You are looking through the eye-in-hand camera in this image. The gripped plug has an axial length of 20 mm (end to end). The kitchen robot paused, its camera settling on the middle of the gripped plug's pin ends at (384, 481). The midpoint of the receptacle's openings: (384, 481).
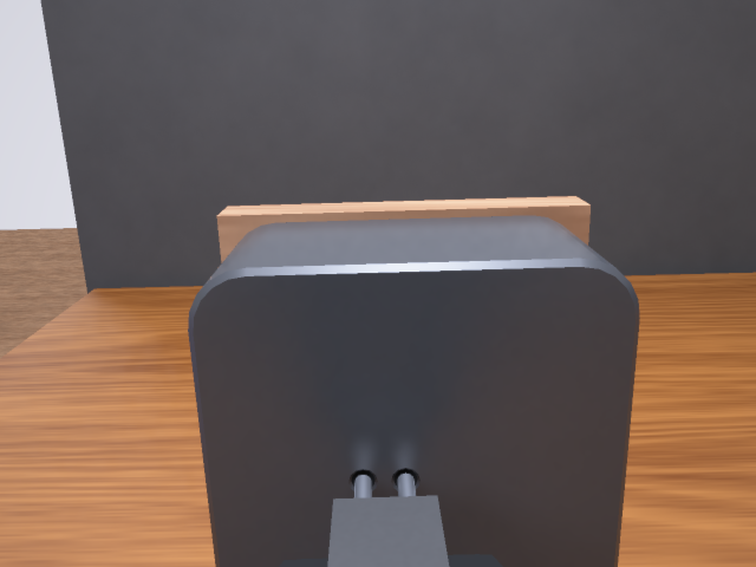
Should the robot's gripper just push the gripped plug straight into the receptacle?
Yes. It's lined up and straight, so push it straight in.

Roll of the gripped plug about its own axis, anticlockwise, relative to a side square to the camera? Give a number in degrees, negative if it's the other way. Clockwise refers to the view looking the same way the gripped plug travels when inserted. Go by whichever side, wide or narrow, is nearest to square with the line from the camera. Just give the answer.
-1

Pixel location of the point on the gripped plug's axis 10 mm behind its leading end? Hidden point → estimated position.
(386, 535)

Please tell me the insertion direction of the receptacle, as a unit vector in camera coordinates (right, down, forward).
[-0.01, -0.29, 0.96]

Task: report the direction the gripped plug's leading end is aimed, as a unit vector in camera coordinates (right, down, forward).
[-0.01, -0.29, 0.96]

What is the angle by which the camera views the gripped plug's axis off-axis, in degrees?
33

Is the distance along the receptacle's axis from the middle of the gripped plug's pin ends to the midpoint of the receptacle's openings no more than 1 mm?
yes

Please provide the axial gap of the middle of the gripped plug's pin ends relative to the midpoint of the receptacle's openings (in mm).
0.2

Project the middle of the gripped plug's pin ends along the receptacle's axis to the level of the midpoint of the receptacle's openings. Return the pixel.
(384, 480)

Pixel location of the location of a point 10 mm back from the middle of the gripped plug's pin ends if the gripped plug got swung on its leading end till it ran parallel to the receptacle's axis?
(385, 535)
